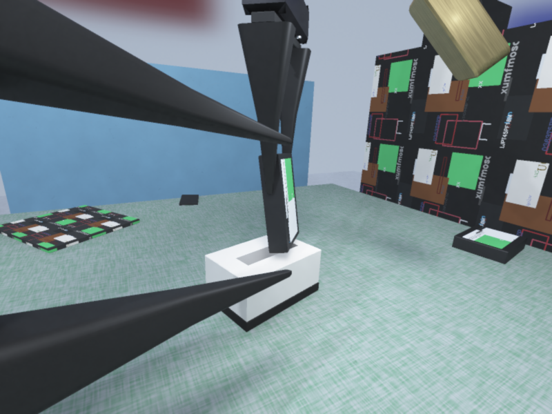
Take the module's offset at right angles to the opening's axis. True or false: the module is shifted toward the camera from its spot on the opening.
False
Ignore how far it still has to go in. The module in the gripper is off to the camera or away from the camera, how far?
Away from the camera, 12 mm.
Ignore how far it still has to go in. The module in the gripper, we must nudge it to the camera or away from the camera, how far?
To the camera, 12 mm.
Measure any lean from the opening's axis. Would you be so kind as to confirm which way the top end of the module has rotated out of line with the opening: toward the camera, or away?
Away
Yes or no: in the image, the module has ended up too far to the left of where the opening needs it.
No
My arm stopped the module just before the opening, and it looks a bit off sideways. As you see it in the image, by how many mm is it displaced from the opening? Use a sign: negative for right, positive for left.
-15 mm
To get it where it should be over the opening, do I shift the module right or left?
left
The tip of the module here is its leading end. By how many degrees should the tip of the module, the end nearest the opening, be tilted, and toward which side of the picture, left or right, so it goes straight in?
8° to the left
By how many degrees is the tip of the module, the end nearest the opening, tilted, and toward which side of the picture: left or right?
8° to the right
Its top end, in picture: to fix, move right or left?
right
